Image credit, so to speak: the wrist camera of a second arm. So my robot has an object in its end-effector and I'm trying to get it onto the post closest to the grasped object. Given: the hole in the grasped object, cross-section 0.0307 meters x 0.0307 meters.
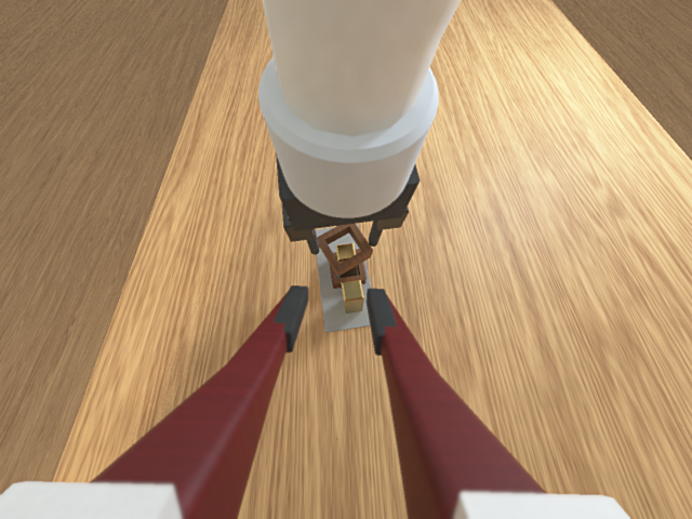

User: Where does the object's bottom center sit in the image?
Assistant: (344, 250)
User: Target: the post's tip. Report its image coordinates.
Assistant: (345, 251)
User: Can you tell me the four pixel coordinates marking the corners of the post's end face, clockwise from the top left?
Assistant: (337, 245), (352, 243), (354, 257), (339, 259)
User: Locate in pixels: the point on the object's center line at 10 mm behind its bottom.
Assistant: (344, 247)
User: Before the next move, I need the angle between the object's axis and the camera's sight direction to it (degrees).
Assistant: 20
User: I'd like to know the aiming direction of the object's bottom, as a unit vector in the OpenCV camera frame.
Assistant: [-0.02, 0.30, 0.95]
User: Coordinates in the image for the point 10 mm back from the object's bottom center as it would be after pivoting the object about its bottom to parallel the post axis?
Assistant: (344, 246)
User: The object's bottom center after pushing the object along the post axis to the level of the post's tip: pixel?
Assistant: (344, 253)
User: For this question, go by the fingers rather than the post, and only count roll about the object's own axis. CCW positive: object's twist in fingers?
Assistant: +23°
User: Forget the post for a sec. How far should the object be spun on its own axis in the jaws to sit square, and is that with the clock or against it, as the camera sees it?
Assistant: 23 degrees with the clock
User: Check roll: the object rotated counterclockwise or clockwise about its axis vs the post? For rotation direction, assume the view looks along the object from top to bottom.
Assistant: counterclockwise
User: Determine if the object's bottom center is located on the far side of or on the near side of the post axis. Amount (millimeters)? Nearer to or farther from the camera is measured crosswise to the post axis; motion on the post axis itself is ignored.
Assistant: 2.1 mm to the near side
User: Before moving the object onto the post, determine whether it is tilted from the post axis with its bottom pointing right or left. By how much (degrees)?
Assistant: 2 degrees left
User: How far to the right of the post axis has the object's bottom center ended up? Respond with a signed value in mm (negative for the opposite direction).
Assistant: -1.5
